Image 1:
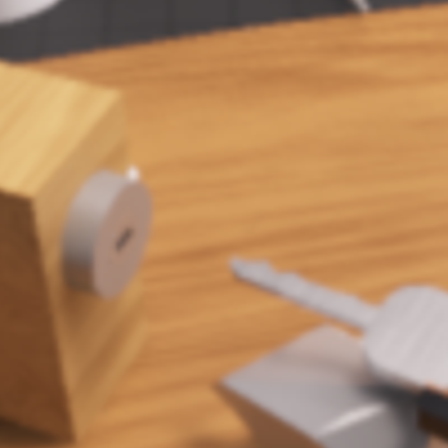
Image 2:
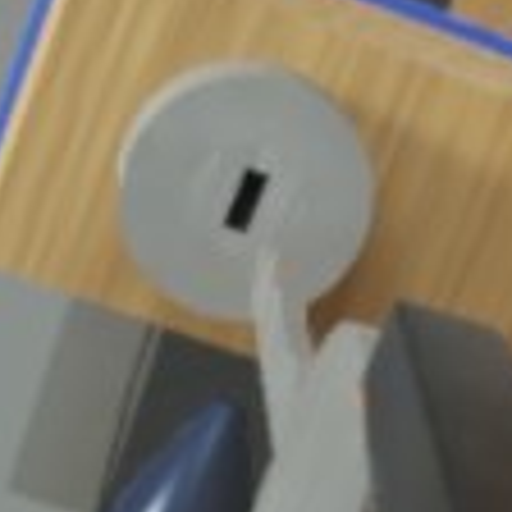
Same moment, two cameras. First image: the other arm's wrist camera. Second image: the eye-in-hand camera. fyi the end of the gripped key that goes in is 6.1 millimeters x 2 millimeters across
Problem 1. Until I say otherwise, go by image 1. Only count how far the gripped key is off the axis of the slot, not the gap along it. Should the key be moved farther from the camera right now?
No
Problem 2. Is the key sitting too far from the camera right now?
Yes
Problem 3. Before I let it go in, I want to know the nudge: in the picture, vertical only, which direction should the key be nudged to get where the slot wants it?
Down
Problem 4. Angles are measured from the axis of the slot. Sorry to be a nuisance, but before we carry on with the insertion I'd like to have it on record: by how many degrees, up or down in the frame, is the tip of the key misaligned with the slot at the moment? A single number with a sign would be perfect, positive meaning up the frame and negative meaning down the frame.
+4.2°
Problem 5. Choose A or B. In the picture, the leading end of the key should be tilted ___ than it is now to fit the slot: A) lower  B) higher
A
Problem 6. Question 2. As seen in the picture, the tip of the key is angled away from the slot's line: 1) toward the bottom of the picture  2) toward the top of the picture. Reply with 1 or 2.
2
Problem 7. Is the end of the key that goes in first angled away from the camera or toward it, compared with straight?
away
